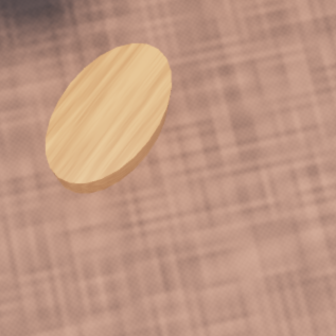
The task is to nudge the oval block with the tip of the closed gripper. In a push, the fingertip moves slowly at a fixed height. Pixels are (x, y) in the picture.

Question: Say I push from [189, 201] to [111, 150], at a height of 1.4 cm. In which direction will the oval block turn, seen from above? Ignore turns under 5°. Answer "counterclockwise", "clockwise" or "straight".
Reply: clockwise
